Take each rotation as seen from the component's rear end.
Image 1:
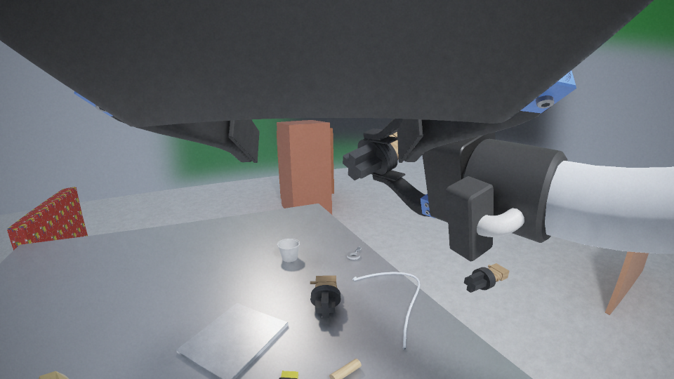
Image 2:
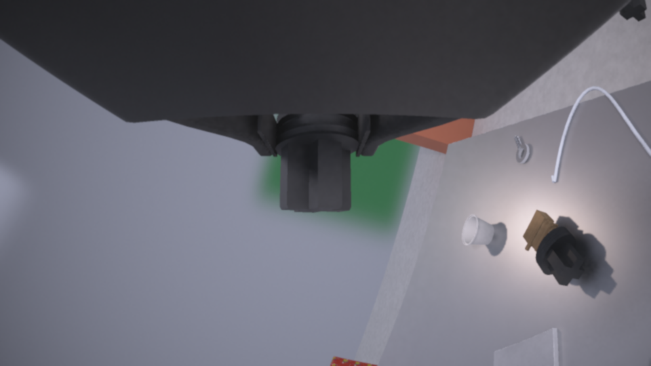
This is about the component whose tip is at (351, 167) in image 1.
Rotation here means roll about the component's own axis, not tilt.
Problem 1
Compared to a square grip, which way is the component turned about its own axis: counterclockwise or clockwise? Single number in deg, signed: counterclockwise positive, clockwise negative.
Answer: 25

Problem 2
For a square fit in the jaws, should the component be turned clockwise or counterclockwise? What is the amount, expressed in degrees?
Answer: Clockwise, 25 degrees
